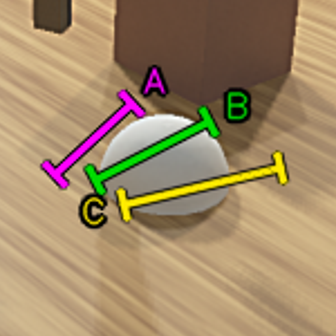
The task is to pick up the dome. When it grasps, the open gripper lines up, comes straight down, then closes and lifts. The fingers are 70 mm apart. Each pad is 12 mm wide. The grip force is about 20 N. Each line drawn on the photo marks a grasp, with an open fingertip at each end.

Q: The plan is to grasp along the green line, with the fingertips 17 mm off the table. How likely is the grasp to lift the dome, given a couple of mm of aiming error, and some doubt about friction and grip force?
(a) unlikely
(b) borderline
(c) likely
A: a
